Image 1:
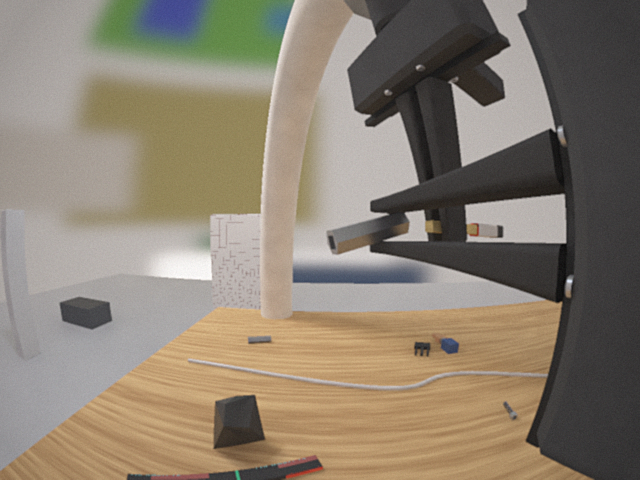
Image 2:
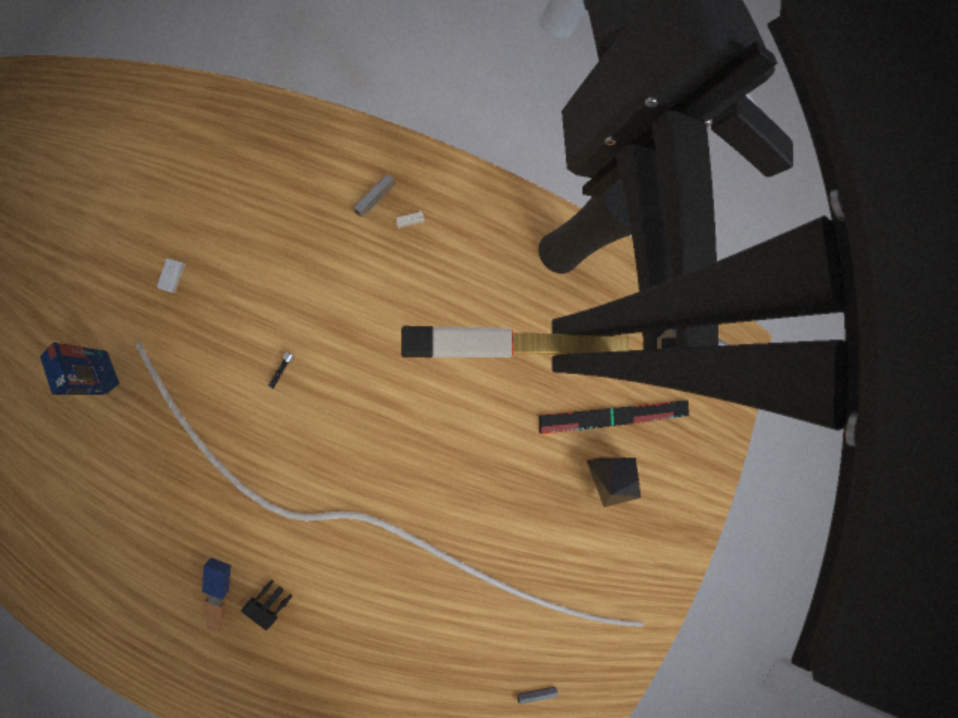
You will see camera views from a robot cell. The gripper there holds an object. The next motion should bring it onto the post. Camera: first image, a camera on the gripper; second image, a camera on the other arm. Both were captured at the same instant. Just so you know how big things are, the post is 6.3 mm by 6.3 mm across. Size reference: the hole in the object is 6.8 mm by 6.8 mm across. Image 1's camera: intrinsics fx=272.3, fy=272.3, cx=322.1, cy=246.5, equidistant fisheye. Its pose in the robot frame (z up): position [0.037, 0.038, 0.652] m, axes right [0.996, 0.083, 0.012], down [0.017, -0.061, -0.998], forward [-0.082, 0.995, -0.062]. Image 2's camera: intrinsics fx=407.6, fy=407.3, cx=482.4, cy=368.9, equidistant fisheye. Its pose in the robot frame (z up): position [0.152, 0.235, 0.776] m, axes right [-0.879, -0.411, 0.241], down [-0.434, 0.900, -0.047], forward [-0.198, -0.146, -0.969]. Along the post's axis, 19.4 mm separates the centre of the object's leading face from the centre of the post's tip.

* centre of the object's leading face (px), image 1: (402, 222)
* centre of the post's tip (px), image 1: (428, 226)
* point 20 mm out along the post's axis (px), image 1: (401, 224)
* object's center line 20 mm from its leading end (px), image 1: (371, 231)
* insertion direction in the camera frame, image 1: [0.93, 0.01, 0.36]
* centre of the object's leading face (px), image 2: (668, 346)
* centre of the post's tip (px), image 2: (624, 346)
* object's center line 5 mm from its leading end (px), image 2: (675, 347)
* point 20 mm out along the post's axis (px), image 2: (667, 347)
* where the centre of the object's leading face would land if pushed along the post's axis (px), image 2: (626, 345)
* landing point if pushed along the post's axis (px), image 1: (429, 224)

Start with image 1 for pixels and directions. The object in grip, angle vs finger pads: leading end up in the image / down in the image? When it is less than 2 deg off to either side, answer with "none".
up

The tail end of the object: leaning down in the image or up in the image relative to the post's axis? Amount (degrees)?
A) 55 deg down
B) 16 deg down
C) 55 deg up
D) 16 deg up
B

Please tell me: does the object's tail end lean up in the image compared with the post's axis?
no

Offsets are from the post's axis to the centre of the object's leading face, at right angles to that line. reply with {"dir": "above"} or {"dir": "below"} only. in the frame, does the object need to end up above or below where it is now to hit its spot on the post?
{"dir": "below"}

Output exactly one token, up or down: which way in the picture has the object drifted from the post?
up
